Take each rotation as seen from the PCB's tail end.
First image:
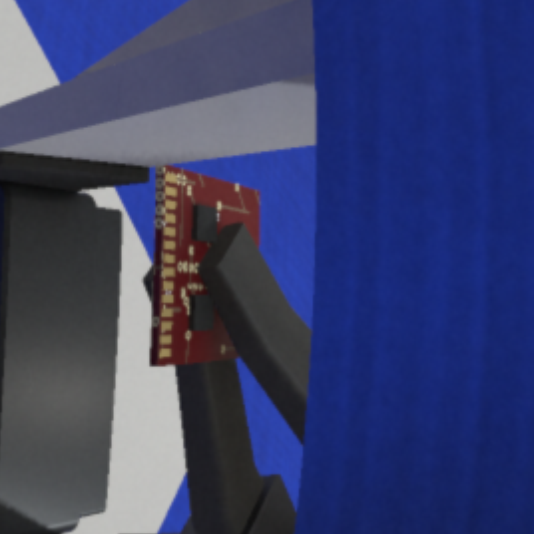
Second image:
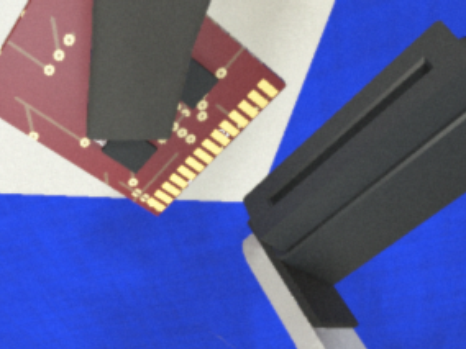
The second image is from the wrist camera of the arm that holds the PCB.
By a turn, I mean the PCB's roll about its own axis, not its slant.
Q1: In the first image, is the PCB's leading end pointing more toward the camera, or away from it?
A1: toward
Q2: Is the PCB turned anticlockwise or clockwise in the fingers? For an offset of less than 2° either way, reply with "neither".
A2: anticlockwise
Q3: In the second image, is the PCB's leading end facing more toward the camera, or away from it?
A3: away
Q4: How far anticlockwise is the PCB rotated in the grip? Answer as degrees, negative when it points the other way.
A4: 11
